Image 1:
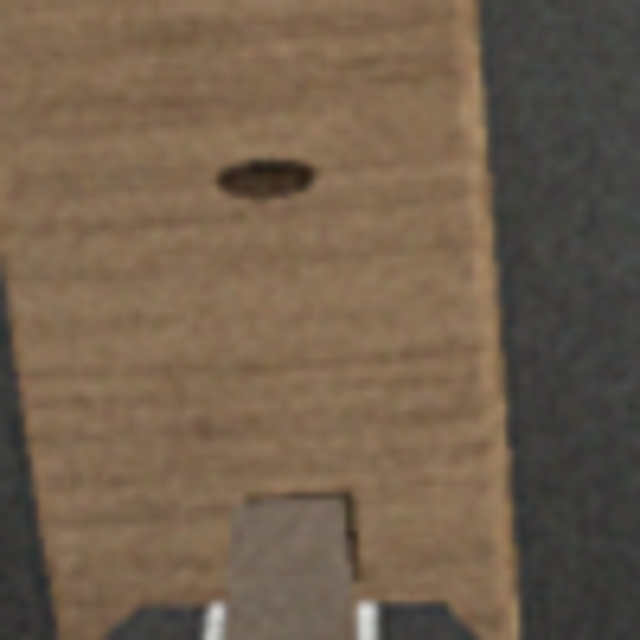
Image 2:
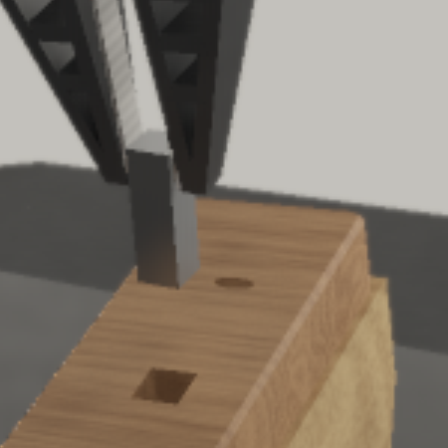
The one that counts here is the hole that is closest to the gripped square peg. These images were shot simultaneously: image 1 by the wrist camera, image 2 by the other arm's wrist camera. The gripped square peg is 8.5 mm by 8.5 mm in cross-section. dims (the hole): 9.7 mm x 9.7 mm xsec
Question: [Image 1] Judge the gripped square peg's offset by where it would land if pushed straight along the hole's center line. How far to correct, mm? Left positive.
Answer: -1 mm
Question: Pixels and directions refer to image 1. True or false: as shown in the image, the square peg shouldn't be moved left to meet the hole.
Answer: True
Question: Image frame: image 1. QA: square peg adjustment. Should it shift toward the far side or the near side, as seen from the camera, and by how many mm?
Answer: Far side, 9 mm
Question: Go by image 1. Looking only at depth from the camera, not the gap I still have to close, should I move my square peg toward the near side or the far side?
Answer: Toward the far side.
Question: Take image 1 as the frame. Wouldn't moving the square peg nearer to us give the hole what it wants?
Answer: No
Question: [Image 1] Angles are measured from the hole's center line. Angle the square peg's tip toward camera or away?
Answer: toward
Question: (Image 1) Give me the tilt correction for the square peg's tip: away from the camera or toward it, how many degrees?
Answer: Toward the camera, 6°
